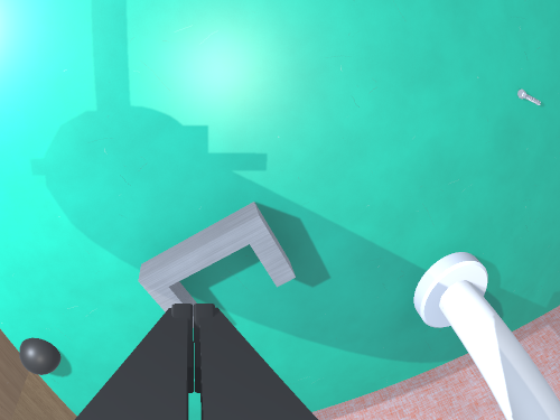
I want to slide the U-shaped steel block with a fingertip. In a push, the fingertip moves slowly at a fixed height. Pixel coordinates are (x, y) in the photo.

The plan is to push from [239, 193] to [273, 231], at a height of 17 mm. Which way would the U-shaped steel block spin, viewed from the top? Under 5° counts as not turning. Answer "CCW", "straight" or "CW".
CW
